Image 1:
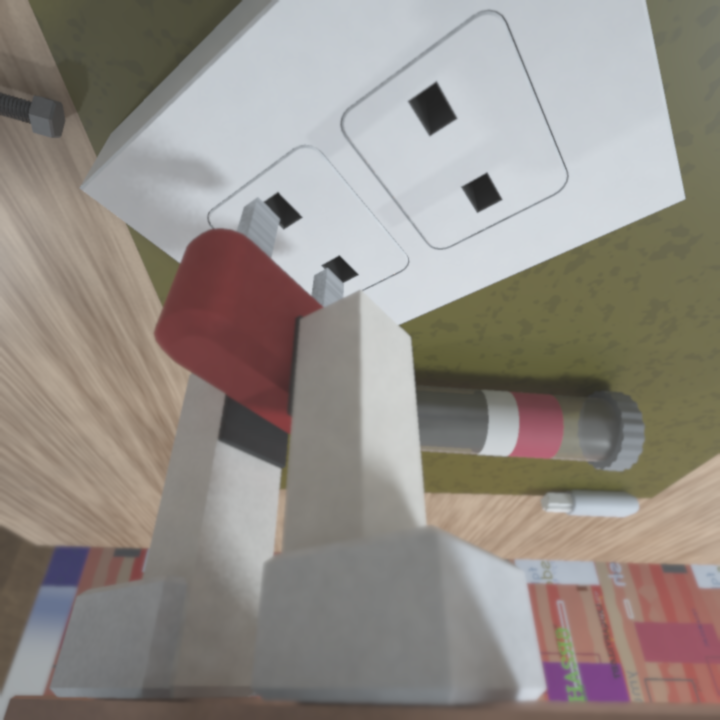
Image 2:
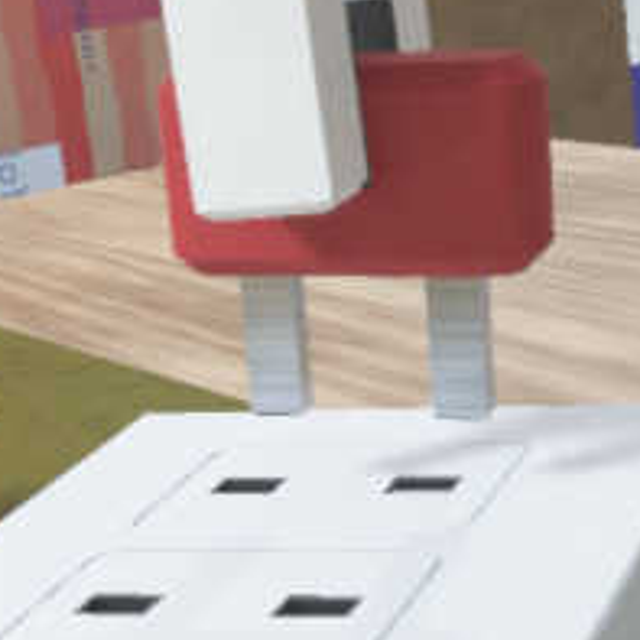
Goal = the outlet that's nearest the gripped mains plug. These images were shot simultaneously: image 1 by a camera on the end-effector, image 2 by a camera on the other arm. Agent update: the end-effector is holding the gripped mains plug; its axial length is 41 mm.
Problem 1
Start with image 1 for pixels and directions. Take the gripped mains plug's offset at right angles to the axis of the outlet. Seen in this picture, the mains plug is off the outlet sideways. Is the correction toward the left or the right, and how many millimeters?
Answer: Toward the right, 3 mm
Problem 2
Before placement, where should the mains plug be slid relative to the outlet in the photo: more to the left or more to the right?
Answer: It should be slid more to the right.
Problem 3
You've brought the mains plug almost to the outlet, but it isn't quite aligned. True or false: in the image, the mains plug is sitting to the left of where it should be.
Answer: True
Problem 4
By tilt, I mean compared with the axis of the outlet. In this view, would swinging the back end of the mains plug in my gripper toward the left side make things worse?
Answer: Yes
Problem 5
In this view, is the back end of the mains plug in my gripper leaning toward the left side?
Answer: Yes
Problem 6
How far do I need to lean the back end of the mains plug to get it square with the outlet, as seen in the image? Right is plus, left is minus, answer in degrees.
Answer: 2°
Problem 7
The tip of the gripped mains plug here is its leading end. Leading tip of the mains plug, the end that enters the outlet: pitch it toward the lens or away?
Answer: Toward the lens
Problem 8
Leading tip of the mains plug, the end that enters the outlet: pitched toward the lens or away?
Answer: Away
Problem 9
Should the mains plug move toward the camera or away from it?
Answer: away
